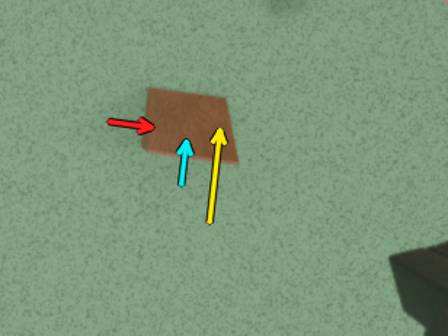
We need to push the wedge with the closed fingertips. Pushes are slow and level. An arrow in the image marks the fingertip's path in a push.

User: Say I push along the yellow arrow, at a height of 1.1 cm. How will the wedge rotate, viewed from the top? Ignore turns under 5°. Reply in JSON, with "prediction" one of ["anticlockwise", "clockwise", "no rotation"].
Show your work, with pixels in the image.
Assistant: The push goes from (209, 222) to (220, 130).
In the image, it goes mostly up.
The center of mass is at (186, 132).
The push's line passes right of the center of mass.
Pushing up, right of the center of mass, turns it counterclockwise.
Answer: {"prediction": "anticlockwise"}
